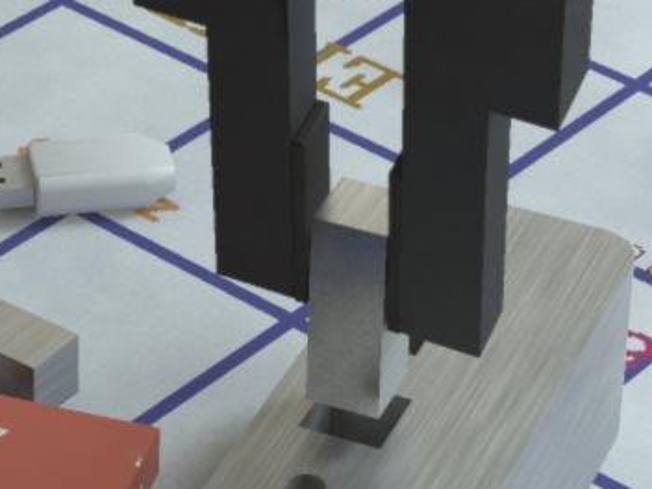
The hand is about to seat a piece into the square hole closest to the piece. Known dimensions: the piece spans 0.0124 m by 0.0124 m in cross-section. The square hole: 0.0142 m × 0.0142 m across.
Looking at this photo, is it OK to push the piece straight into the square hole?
Yes. It's lined up and straight, so slide it straight in.
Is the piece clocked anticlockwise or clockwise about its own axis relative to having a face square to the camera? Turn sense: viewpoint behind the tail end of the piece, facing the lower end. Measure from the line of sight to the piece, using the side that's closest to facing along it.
clockwise
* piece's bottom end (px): (356, 387)
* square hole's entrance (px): (355, 412)
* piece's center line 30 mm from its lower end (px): (363, 230)
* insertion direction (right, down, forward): [-0.04, 0.89, 0.45]
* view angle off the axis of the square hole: 53°
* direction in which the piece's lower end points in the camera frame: [-0.04, 0.89, 0.45]
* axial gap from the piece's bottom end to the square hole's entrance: 5.2 mm
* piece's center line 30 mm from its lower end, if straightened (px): (363, 230)
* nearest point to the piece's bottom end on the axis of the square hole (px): (356, 386)
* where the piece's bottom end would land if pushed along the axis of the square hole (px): (355, 413)
